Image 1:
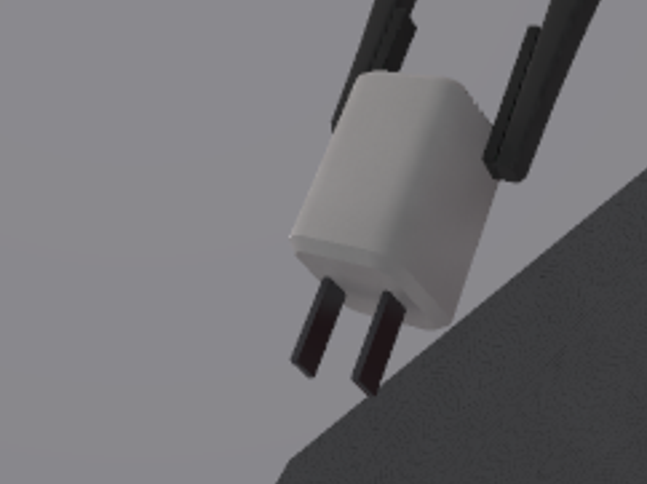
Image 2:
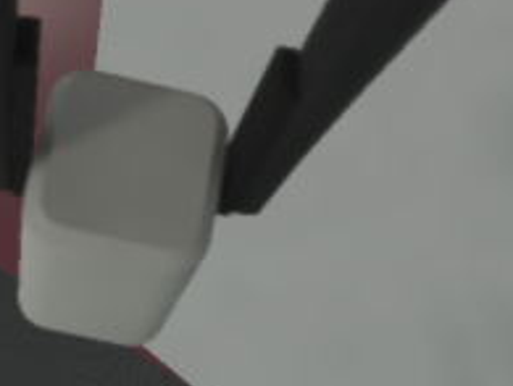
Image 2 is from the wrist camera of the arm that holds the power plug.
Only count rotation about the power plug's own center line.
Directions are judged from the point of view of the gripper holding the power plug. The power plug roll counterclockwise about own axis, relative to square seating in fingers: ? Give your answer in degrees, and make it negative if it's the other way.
-8
